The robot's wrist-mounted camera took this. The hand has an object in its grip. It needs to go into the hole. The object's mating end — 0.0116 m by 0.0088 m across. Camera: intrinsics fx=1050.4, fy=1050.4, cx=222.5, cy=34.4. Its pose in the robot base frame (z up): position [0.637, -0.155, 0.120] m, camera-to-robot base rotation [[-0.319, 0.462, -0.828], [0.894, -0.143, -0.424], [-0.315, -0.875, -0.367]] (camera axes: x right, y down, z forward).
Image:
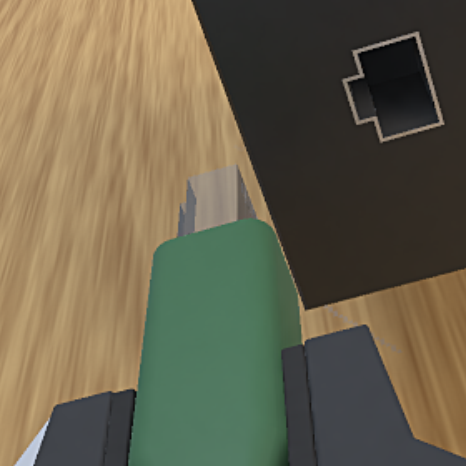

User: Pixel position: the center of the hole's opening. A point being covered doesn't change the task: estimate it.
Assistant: [398, 88]
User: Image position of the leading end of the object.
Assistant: [226, 206]
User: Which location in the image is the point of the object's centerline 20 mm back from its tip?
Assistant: [225, 303]
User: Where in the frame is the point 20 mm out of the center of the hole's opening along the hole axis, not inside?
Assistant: [426, 170]
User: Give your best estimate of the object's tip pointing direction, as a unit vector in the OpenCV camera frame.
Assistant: [0.01, -0.39, 0.92]
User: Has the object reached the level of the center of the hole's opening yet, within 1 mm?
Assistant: Yes
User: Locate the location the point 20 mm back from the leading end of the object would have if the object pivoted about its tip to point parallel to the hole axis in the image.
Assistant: [225, 303]
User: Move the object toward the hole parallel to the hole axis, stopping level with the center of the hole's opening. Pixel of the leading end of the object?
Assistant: [226, 206]
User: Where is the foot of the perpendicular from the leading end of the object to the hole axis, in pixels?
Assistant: [399, 88]
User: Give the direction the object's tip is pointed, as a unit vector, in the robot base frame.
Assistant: [-0.94, -0.33, 0.00]
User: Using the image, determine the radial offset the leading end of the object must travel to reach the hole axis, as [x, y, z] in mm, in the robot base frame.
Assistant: [-8.3, 24.0, 9.5]
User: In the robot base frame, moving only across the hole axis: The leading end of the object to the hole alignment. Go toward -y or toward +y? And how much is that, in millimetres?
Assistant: 24.0 mm +y
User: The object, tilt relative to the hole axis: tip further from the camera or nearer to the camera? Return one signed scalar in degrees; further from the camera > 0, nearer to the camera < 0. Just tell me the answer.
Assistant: 0
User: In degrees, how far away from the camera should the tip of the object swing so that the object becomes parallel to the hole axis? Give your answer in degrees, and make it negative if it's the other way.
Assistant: 0
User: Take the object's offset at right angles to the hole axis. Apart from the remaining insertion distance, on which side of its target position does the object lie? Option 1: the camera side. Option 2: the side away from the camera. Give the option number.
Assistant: 2
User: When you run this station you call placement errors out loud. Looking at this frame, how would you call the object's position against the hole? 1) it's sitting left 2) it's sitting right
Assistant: 1
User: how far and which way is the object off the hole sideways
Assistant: 23.5 mm left
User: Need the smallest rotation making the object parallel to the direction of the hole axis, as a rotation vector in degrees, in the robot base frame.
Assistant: [0, 0, 0]
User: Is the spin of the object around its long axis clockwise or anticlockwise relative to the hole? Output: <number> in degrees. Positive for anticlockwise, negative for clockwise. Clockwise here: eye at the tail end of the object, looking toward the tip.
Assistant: 0
